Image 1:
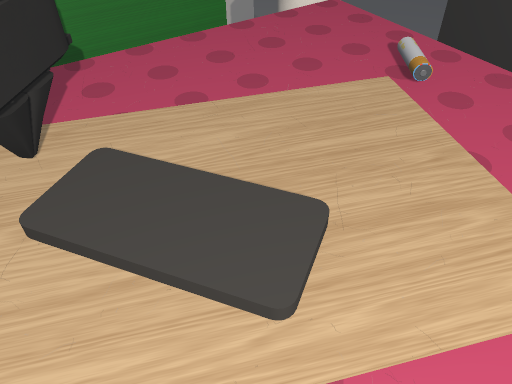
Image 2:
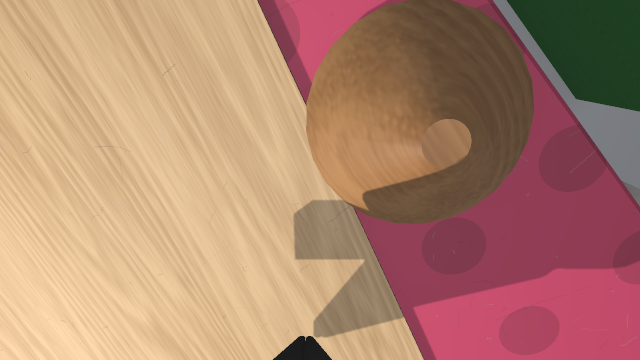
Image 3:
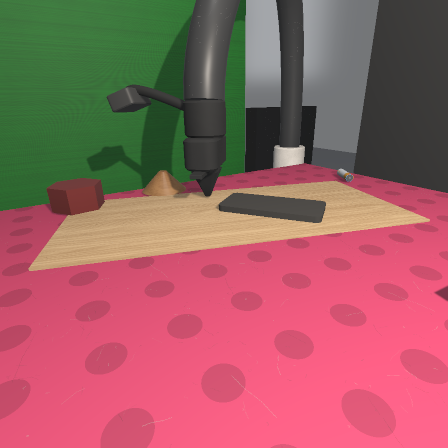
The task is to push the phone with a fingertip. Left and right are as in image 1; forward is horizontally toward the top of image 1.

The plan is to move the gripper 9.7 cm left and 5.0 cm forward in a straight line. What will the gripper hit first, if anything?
The cone
